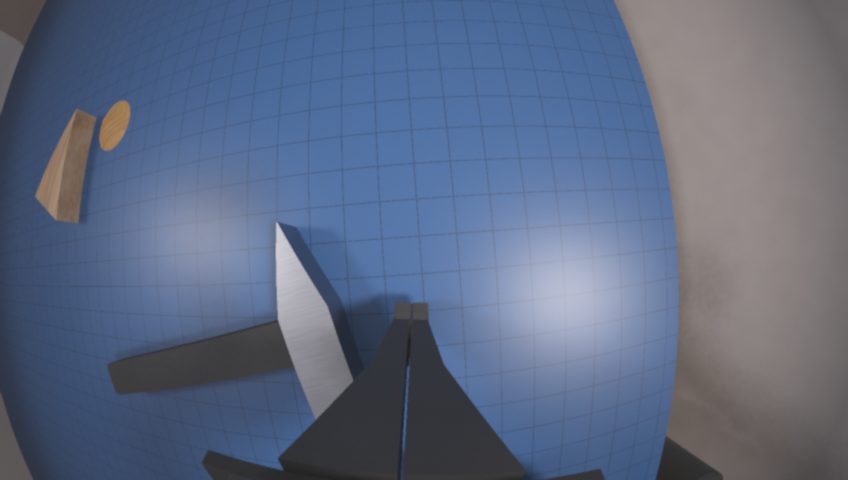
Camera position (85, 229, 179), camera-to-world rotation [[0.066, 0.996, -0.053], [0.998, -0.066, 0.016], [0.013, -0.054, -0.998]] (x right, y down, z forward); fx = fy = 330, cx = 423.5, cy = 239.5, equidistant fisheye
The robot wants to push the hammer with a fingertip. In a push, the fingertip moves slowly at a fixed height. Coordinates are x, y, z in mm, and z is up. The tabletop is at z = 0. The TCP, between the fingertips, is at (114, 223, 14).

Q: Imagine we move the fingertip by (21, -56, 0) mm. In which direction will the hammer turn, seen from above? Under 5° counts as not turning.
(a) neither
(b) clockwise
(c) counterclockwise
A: b

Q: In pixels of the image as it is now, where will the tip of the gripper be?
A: (309, 358)

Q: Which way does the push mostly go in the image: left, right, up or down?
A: left

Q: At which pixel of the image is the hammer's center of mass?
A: (305, 343)
